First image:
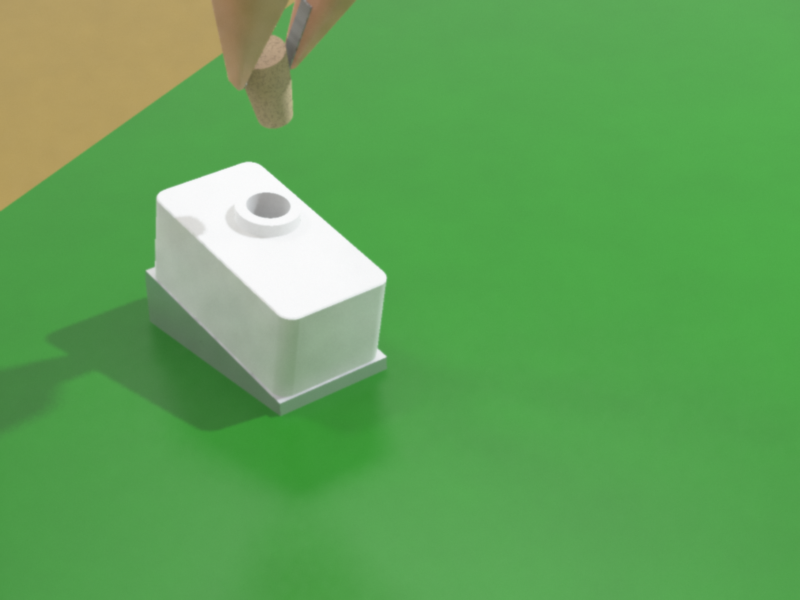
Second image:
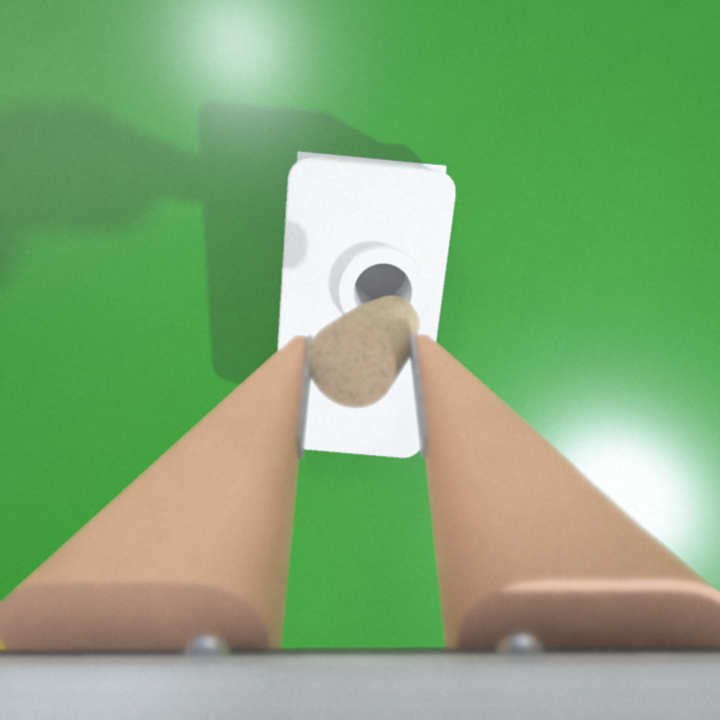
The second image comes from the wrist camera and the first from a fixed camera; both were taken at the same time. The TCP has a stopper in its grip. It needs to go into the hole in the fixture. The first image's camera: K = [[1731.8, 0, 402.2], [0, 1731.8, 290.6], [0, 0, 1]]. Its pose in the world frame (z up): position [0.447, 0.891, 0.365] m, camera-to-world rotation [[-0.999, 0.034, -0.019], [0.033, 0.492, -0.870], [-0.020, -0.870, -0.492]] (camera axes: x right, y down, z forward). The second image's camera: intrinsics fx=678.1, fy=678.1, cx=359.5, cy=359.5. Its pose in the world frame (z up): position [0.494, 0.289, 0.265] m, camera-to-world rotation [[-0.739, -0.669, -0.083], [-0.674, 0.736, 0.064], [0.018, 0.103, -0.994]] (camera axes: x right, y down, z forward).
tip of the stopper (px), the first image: (275, 115)
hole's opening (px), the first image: (268, 205)
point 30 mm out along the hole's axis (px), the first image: (272, 141)
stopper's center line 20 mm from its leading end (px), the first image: (266, 77)
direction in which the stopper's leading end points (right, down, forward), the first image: [0.10, 0.63, 0.77]
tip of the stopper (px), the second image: (392, 323)
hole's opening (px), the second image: (382, 292)
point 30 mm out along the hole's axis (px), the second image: (386, 316)
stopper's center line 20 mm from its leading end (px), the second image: (369, 346)
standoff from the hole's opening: 0.0409 m
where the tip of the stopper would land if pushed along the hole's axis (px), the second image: (386, 289)
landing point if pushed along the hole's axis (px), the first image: (268, 203)

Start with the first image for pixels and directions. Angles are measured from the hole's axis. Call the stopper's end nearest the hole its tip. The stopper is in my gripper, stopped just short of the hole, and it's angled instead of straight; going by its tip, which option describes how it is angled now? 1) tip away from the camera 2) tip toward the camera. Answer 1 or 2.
1

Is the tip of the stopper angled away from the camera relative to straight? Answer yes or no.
yes

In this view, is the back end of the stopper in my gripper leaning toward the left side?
Yes

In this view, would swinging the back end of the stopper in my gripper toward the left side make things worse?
Yes

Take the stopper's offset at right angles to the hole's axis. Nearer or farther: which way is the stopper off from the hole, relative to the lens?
Farther

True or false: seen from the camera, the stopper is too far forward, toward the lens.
False

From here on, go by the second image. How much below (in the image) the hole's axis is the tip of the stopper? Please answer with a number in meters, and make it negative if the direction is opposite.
-0.0009

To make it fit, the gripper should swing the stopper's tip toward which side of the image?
Left

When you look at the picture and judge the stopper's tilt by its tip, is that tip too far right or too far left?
The tip is too far right.

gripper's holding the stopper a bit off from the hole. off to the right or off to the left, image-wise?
to the right

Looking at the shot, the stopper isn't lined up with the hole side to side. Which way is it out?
Right
